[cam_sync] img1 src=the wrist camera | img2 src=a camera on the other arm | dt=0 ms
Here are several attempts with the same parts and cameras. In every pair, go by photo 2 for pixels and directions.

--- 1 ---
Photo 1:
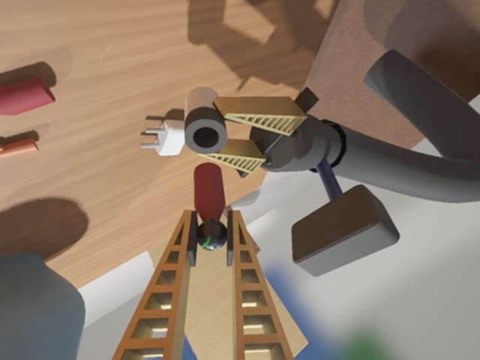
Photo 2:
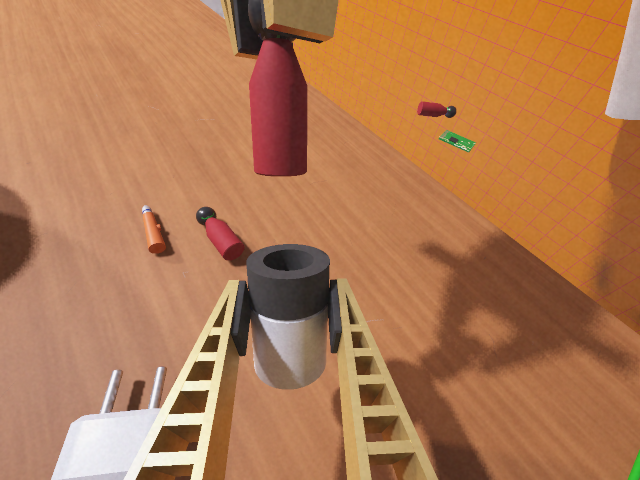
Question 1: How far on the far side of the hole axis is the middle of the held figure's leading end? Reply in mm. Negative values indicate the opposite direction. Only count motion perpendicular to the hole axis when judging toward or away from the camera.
-0.5

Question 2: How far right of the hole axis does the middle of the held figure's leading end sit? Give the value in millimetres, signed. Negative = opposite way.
-1.8

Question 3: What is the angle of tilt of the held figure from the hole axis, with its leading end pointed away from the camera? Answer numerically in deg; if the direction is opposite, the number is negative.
0.0

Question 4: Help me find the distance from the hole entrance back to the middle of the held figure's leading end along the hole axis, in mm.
27.9

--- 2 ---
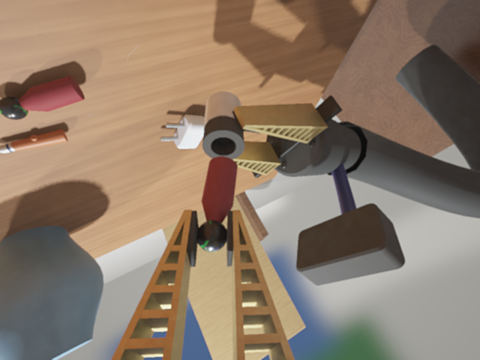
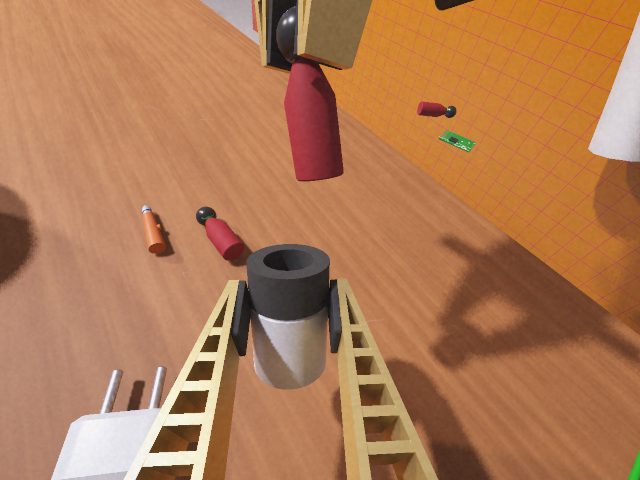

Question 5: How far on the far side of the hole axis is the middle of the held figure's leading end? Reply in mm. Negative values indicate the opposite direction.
6.3

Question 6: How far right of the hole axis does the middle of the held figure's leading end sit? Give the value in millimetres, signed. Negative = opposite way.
10.0

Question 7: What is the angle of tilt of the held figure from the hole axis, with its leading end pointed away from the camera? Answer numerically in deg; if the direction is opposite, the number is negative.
-2.4

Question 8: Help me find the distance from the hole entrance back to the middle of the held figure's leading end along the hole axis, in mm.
25.6
